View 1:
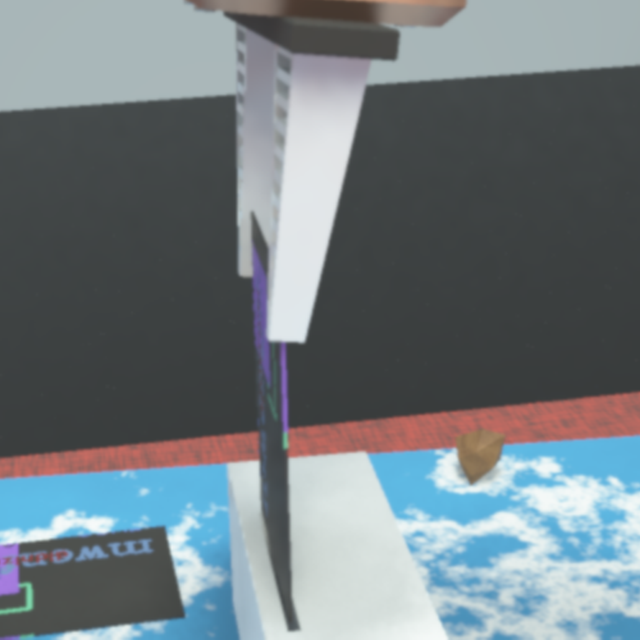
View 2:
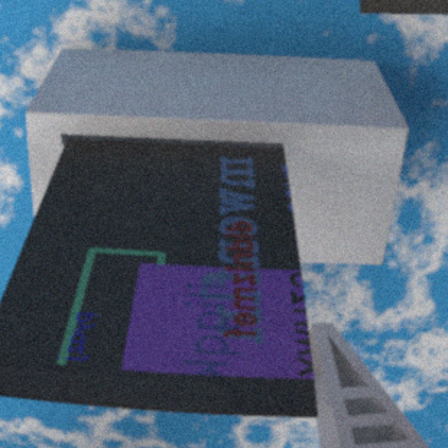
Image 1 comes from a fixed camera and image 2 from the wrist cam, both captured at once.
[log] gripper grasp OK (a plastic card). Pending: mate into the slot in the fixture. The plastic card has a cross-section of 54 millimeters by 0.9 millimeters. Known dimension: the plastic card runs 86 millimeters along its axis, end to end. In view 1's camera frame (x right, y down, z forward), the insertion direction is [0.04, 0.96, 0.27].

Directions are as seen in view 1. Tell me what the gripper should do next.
It's lined up and straight, so slide it straight in.

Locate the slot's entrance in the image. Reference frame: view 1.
[278, 567]

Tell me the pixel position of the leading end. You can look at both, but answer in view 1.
[275, 562]

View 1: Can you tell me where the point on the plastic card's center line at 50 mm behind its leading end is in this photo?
[270, 382]

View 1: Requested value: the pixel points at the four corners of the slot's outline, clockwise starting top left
[258, 512], [269, 511], [301, 630], [287, 632]

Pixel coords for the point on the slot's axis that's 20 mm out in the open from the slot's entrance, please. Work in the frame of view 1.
[275, 496]

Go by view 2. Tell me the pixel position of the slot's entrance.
[172, 144]

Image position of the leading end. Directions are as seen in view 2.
[174, 144]

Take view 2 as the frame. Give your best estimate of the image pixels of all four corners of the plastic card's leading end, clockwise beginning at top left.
[72, 138], [278, 147], [278, 151], [72, 141]

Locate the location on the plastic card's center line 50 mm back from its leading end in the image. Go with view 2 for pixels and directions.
[158, 267]

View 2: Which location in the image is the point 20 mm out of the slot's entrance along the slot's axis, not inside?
[166, 185]

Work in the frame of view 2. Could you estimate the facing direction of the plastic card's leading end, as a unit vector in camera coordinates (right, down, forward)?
[0.10, -0.44, 0.89]

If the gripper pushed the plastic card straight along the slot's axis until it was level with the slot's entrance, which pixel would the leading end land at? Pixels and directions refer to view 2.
[175, 142]

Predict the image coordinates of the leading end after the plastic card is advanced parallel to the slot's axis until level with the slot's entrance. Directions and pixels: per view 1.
[275, 566]
